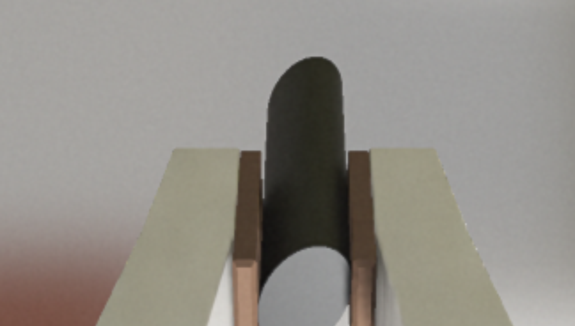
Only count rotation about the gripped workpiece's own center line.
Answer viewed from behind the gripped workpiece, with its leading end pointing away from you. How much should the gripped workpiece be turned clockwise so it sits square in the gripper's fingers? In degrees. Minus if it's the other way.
-22
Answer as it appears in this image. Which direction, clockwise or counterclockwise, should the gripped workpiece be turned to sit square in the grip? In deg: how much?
22° counterclockwise
